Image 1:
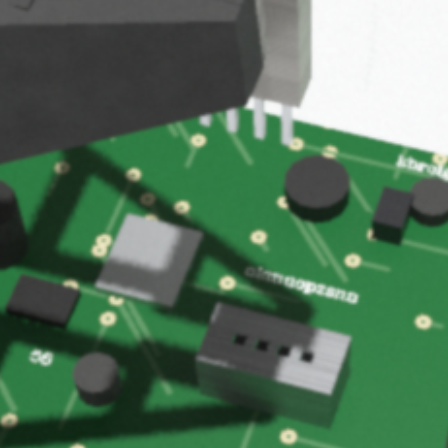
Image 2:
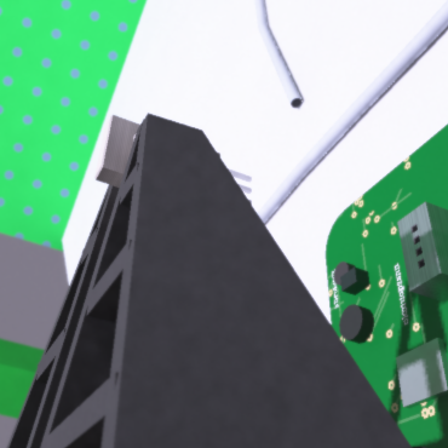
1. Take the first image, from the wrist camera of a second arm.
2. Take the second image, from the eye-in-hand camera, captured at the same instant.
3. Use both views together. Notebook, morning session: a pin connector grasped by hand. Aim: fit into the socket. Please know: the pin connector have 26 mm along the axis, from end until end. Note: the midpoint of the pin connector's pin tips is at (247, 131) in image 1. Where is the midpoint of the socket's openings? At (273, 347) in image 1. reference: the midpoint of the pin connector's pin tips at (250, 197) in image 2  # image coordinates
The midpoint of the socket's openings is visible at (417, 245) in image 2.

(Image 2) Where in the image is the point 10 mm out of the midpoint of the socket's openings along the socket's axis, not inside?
(372, 229)
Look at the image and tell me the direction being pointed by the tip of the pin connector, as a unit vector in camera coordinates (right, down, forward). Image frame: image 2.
[0.92, 0.31, 0.24]
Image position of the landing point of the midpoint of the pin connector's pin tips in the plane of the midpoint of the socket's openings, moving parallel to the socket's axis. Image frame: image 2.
(417, 254)
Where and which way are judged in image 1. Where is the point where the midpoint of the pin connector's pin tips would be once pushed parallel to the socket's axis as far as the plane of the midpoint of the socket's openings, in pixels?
(260, 339)
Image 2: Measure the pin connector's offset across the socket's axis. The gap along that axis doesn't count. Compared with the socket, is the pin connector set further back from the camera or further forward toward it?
Further forward
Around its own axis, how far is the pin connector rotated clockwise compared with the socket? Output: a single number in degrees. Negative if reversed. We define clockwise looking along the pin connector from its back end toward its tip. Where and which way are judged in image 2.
0
